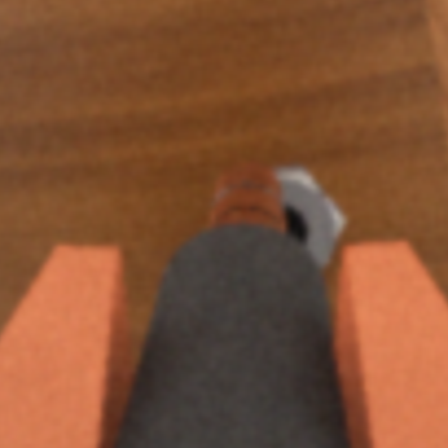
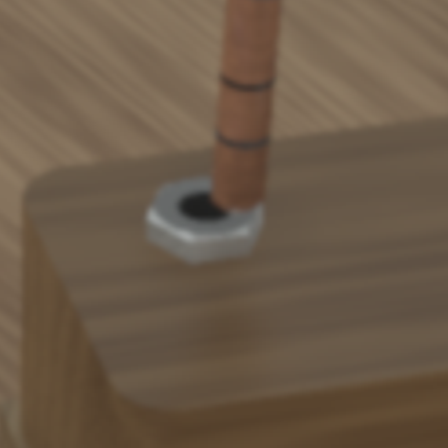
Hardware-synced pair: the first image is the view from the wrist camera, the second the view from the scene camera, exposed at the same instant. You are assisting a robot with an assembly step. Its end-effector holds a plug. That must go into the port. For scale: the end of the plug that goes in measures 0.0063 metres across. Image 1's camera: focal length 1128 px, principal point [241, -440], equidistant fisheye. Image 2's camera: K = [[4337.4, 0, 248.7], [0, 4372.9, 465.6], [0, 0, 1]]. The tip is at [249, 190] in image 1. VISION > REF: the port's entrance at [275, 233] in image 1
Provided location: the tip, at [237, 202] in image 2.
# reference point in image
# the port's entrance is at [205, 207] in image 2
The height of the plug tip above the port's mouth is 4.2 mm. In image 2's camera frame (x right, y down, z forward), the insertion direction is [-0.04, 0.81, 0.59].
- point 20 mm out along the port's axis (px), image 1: [285, 301]
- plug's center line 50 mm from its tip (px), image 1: [235, 418]
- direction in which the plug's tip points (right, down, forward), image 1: [0.02, 0.29, 0.96]
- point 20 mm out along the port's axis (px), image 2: [211, 57]
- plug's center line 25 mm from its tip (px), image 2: [253, 11]
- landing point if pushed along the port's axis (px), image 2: [235, 233]
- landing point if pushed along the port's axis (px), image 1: [248, 179]
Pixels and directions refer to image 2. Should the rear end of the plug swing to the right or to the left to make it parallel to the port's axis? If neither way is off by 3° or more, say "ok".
ok
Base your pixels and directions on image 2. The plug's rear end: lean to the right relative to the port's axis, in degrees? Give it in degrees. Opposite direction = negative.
2
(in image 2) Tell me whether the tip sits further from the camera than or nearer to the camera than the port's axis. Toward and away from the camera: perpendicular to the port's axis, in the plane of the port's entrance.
nearer
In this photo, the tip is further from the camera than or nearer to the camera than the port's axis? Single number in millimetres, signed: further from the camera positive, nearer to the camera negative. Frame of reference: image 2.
-5
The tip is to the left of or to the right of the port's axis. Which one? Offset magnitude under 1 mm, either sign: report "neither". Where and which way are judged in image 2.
right
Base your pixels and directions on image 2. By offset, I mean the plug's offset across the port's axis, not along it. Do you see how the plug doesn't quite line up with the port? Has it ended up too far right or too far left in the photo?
It's ended up too far right.
